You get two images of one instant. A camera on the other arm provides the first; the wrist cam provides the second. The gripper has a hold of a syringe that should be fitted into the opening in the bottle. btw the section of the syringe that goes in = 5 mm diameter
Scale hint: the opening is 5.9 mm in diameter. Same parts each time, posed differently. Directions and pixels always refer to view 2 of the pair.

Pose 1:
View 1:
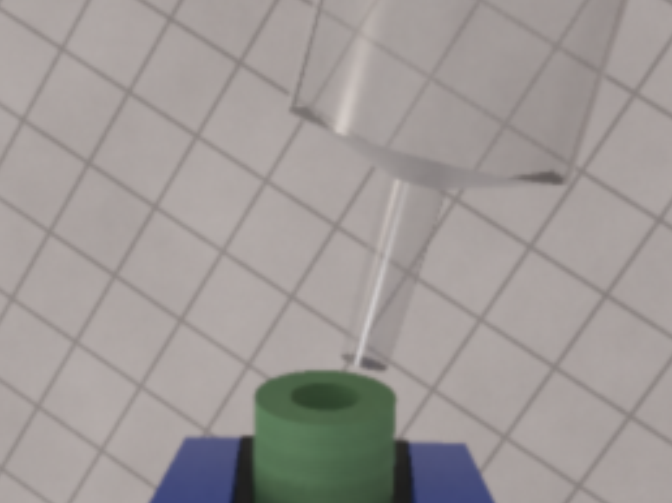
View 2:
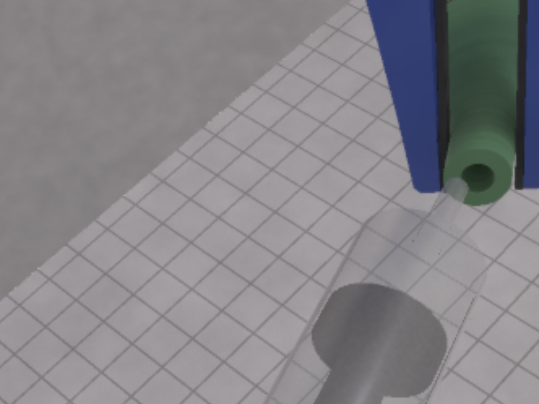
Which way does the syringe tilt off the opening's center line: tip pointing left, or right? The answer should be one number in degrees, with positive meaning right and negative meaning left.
13
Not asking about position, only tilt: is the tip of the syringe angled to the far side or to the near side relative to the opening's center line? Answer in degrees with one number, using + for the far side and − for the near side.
-9

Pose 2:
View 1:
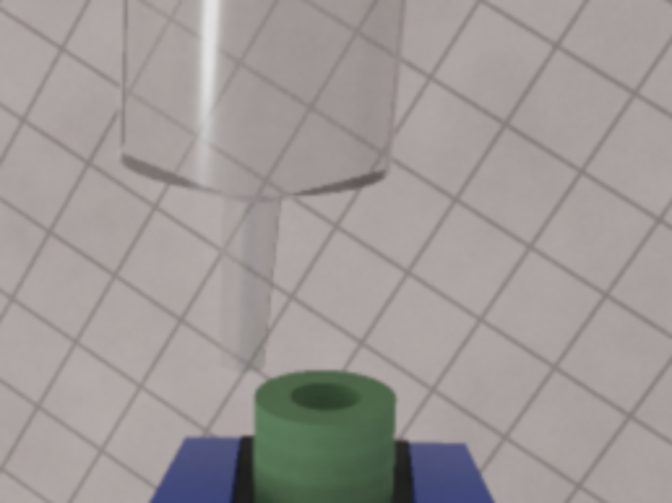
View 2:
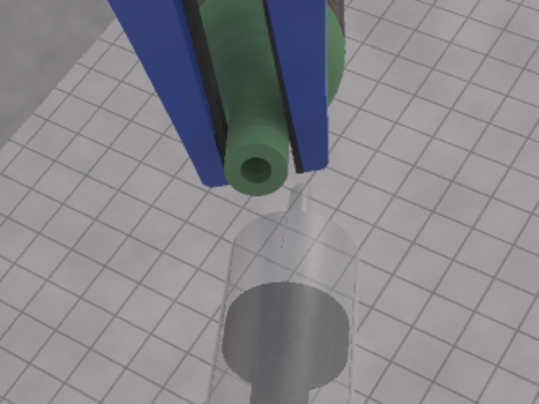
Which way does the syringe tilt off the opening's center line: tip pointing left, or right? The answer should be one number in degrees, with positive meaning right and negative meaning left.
3
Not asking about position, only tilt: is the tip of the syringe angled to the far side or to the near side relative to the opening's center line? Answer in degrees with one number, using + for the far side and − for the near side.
-1
